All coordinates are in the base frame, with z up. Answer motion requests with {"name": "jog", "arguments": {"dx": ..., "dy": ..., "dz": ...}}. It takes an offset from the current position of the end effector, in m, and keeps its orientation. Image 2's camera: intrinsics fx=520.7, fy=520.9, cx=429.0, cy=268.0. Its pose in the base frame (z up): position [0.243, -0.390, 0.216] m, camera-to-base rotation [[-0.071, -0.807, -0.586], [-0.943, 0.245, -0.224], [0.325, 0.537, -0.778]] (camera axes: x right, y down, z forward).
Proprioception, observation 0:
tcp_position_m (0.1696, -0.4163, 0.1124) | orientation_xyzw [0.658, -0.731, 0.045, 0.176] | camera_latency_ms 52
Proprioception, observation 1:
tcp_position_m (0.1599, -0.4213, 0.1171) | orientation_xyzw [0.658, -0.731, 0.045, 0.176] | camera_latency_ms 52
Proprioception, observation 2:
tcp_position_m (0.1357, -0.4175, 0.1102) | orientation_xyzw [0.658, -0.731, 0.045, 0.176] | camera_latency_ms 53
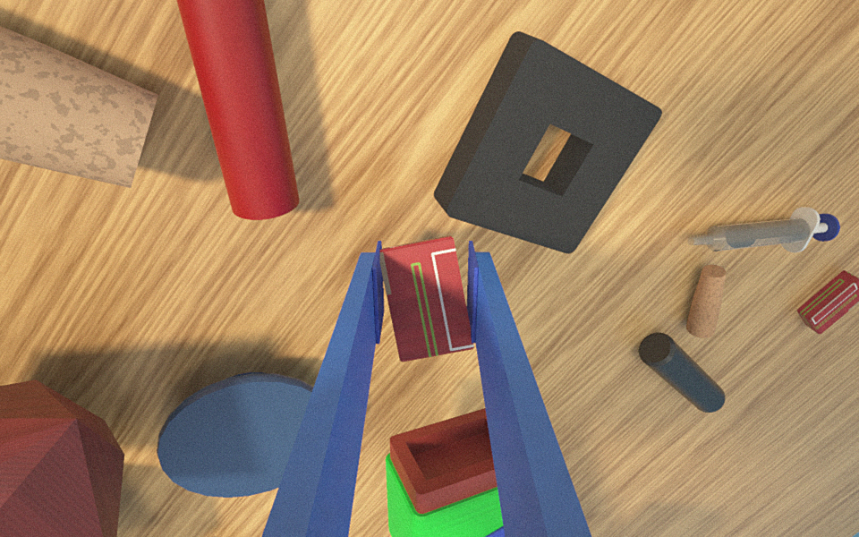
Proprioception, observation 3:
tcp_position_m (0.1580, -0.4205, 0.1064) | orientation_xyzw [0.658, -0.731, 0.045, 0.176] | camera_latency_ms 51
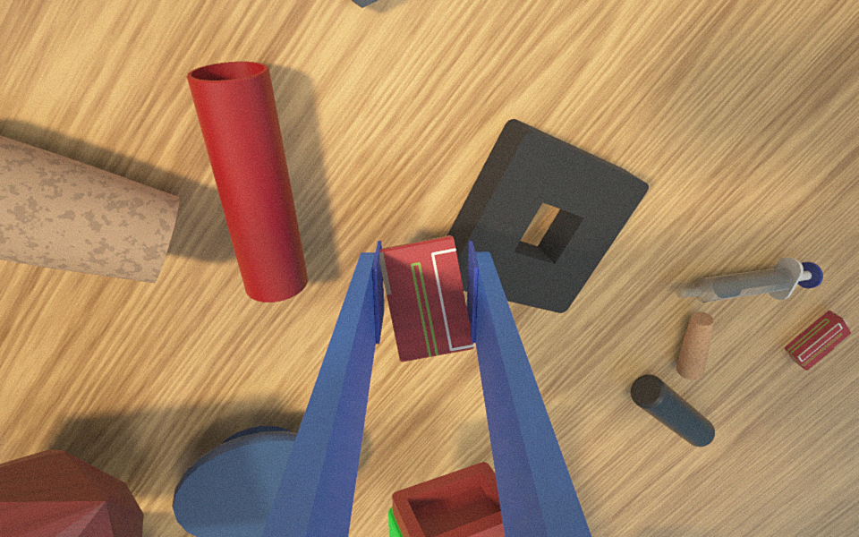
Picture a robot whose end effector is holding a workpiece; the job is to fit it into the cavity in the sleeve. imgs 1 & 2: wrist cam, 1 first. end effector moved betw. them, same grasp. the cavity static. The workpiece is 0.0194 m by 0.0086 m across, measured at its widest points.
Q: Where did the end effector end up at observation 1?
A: (0.1599, -0.4213, 0.1171)

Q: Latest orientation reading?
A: [0.658, -0.731, 0.045, 0.176]
